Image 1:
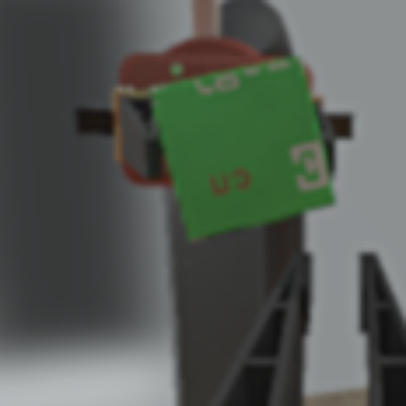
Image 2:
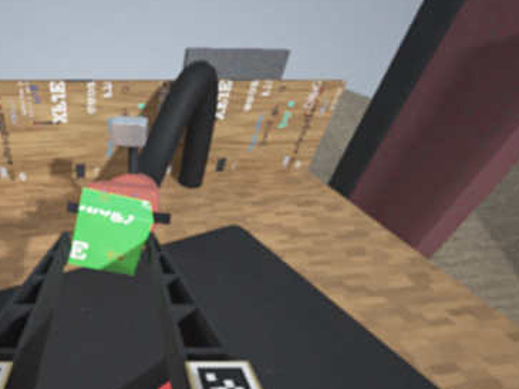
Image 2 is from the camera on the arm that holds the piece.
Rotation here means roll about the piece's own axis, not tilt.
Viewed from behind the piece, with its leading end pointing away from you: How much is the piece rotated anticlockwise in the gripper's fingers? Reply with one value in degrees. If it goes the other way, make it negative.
-14
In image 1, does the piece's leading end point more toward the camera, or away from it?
toward
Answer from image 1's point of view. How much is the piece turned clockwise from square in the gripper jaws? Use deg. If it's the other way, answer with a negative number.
-14
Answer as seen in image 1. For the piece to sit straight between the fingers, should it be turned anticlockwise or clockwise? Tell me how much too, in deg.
14° clockwise
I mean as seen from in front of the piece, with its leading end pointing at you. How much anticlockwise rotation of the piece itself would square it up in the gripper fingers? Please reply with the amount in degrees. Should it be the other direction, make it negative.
-14
